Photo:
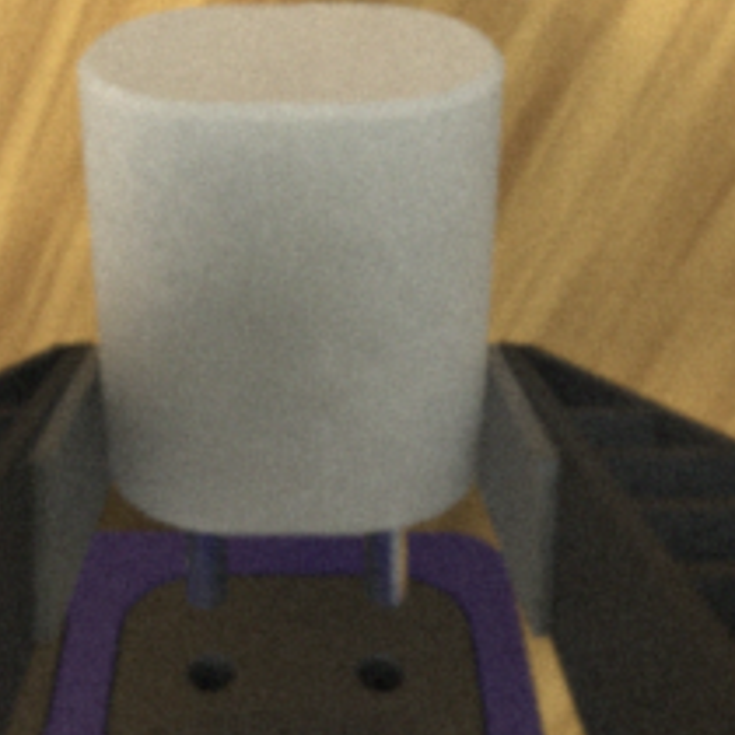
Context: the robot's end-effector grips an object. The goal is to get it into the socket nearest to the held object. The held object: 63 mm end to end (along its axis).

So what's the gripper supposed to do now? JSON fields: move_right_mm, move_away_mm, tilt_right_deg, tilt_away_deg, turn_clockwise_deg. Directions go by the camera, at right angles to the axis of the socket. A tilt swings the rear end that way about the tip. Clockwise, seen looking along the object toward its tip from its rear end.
{"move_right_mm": 0.0, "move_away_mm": 0.0, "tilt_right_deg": 0, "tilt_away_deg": 0, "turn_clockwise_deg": 0}
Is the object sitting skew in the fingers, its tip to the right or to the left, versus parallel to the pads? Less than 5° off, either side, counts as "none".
none
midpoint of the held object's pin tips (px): [295, 597]
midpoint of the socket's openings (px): [295, 672]
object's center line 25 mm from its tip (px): [294, 406]
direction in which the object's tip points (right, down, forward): [0.01, 0.90, 0.44]
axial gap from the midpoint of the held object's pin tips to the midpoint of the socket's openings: 10.9 mm
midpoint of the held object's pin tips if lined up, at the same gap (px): [295, 597]
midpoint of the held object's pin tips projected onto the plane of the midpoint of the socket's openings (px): [295, 673]
